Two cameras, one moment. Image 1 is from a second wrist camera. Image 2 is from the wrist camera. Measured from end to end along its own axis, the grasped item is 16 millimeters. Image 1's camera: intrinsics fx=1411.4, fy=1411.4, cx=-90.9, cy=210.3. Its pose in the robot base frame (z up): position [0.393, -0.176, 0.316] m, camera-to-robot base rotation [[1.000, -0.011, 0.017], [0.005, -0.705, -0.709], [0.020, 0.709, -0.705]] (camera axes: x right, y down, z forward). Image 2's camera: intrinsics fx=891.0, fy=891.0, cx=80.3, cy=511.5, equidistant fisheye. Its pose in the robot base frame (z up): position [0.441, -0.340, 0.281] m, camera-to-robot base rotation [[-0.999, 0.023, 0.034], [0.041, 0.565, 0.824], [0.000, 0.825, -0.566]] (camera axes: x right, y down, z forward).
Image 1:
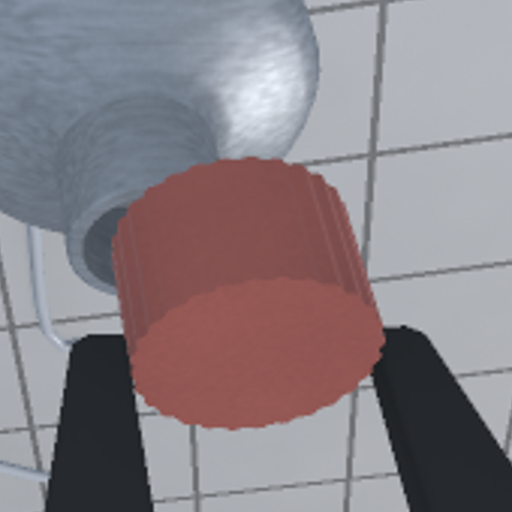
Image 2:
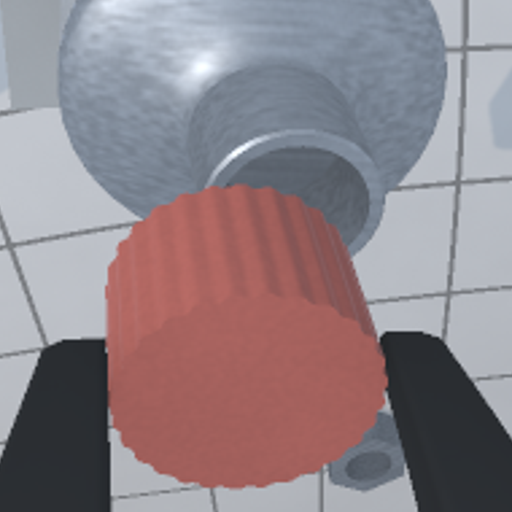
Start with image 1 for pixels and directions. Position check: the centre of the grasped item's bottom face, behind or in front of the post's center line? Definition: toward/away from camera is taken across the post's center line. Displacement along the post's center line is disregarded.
in front
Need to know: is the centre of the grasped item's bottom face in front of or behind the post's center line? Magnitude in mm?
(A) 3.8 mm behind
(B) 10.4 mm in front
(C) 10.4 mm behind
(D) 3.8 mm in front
D
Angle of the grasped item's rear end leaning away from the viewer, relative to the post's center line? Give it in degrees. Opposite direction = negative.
2
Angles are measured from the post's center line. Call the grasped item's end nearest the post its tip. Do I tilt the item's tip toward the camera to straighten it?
No.
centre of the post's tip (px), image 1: (151, 244)
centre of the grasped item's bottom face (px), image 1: (228, 239)
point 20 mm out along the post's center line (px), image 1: (179, 390)
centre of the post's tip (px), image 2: (294, 210)
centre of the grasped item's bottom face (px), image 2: (230, 288)
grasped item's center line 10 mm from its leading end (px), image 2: (242, 358)
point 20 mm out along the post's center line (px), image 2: (333, 355)
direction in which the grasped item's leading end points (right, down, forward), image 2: [0.00, -0.81, 0.59]
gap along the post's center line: 4.9 mm
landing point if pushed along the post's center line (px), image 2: (224, 256)
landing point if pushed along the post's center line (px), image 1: (219, 205)
